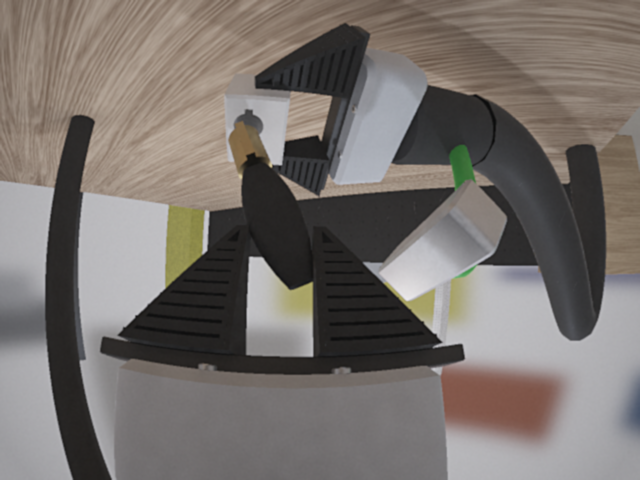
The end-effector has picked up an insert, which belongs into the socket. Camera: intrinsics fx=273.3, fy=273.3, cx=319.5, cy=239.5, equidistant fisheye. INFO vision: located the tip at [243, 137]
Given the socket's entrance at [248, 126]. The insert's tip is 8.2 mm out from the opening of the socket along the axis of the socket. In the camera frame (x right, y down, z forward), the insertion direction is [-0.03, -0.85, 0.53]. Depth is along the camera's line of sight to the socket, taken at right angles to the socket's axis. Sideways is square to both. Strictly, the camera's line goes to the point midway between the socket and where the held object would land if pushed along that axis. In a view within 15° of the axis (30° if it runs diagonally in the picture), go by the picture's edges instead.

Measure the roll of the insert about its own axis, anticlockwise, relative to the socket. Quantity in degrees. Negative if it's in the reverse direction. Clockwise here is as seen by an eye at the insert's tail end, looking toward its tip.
13
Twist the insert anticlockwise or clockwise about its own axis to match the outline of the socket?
clockwise
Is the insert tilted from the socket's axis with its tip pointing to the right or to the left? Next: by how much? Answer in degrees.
21° left
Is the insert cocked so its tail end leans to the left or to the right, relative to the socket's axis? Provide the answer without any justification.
right
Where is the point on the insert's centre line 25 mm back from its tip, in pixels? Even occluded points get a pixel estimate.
[255, 169]
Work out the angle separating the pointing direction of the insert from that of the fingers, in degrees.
22
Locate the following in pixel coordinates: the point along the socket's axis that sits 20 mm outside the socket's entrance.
[242, 149]
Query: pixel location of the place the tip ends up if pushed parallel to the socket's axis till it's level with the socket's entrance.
[245, 128]
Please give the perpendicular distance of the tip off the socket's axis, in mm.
2
